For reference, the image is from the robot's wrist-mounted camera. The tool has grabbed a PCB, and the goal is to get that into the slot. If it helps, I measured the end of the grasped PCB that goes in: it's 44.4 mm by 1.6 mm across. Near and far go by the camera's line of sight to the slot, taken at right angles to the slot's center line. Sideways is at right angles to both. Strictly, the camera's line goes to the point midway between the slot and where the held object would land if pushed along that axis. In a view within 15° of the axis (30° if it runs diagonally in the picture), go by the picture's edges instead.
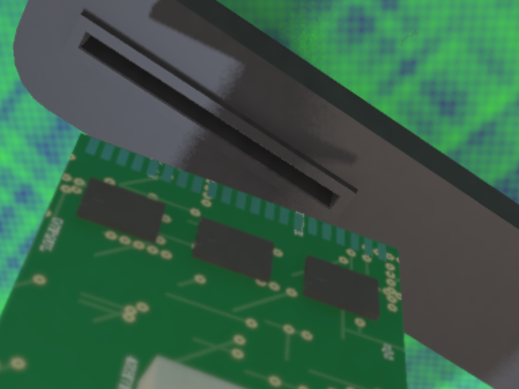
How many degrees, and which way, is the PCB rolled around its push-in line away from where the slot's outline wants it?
10° counterclockwise.

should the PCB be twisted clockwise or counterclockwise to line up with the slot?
clockwise

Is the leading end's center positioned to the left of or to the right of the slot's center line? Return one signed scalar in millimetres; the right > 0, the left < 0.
8.0

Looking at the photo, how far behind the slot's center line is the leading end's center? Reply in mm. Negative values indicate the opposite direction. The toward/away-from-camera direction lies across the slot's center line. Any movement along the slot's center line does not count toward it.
-3.5

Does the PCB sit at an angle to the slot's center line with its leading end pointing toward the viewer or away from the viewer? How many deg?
toward, 3°

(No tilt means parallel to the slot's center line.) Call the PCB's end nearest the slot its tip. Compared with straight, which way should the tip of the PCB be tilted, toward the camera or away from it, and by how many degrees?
Away from the camera, 3°

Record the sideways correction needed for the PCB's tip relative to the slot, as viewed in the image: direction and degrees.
Right, 7°

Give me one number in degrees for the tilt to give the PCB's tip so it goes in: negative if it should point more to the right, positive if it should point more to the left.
-7°

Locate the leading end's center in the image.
[241, 196]

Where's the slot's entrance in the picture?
[212, 123]

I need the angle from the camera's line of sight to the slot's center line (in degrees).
26°

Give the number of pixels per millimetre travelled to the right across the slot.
6.6

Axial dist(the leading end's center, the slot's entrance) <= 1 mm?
no

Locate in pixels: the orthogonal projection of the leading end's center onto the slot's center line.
[177, 192]

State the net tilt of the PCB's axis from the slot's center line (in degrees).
7°

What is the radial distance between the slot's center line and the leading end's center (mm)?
8.7 mm
